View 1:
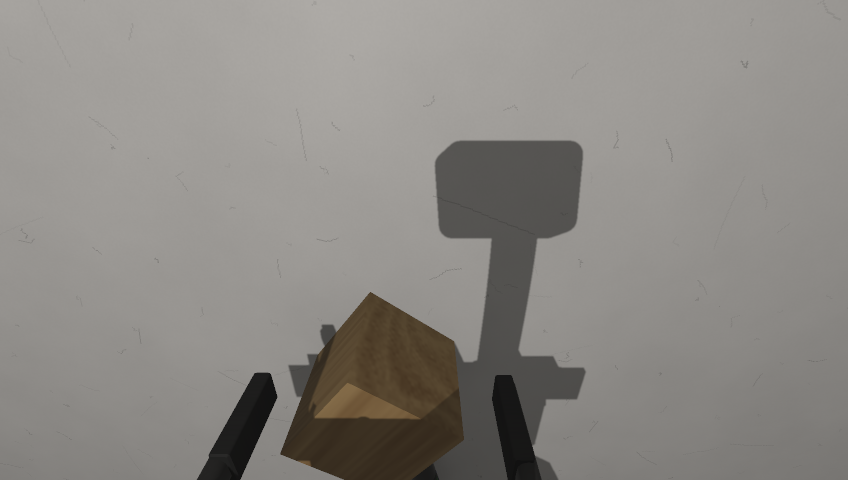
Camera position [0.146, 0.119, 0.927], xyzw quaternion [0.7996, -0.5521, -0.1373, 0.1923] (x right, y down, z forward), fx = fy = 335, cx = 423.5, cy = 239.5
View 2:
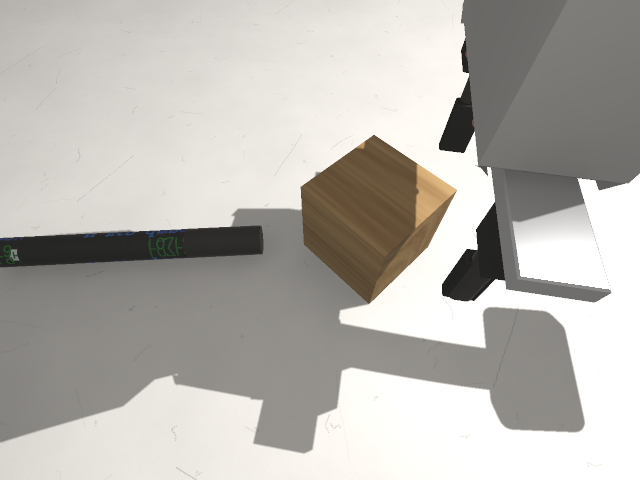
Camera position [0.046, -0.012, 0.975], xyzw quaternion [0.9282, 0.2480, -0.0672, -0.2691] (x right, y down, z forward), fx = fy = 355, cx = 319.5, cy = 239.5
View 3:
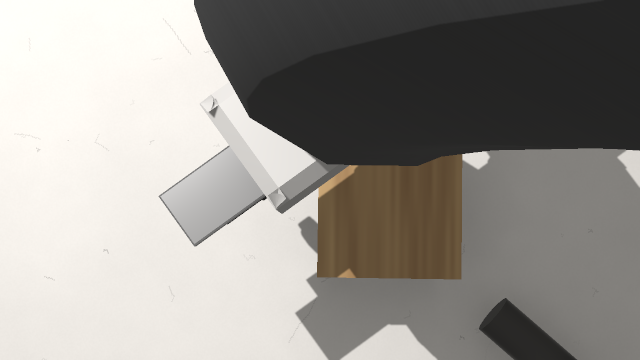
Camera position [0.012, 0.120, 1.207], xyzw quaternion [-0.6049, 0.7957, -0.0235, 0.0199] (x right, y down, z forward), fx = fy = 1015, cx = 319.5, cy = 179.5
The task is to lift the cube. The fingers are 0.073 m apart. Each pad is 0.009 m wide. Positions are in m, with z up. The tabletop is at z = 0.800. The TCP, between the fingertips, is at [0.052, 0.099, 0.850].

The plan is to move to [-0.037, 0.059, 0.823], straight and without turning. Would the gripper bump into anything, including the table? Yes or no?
Yes

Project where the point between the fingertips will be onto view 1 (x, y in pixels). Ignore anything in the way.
[411, 468]

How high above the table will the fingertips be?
0.023 m

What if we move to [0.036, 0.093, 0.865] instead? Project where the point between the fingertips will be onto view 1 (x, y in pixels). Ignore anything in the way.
[381, 462]

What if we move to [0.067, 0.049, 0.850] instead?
[537, 394]
